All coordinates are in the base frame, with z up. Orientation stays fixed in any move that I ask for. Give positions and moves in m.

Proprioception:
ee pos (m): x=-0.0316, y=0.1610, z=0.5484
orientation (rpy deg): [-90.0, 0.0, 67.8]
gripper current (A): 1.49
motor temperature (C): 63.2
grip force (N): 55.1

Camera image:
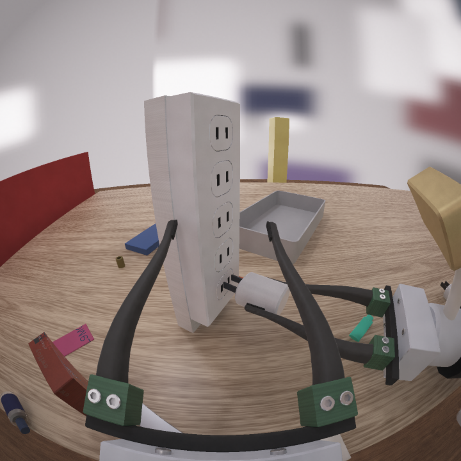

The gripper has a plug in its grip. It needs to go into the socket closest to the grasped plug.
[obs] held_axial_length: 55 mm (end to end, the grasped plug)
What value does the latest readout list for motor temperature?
63.2 C
